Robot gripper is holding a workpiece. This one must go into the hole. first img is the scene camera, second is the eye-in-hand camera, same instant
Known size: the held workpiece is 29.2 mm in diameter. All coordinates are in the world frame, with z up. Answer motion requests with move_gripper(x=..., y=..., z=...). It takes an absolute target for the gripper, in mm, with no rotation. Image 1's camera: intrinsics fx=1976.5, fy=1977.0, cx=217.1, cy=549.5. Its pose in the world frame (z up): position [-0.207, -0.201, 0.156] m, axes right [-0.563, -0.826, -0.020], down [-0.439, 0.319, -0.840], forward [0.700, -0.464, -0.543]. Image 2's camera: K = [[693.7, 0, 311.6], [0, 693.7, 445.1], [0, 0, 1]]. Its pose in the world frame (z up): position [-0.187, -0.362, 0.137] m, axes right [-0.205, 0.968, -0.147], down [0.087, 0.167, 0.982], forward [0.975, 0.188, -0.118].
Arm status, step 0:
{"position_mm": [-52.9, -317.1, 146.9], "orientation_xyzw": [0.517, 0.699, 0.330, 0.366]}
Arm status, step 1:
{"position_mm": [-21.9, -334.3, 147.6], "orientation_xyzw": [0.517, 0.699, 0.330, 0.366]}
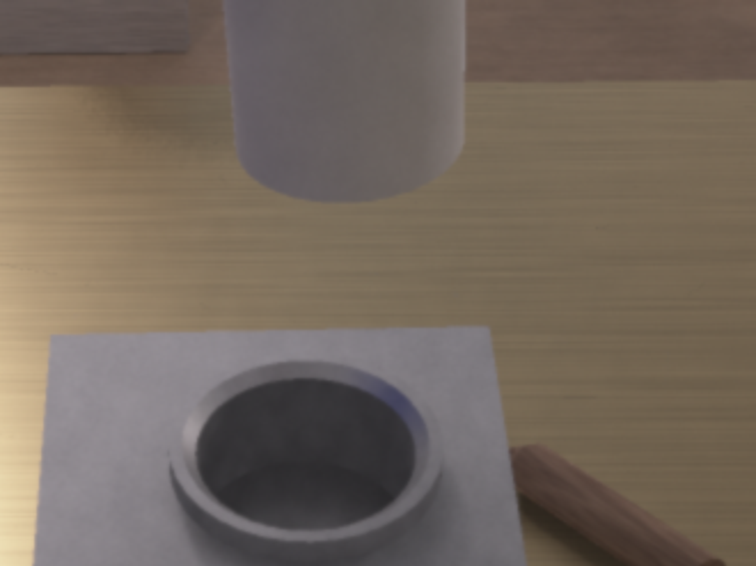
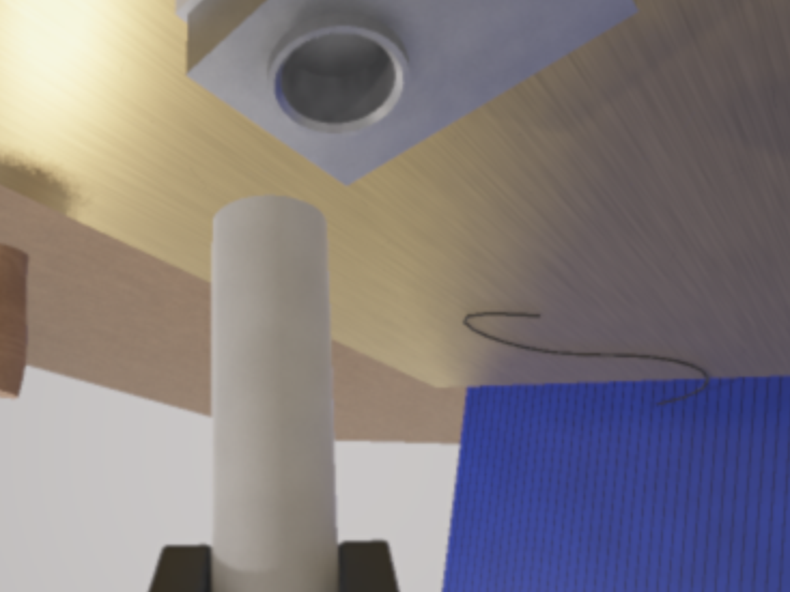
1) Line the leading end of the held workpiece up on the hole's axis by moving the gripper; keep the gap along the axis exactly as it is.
move_gripper(x=-34.5, y=-318.7, z=142.9)
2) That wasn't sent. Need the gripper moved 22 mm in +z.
move_gripper(x=-21.9, y=-334.3, z=169.6)
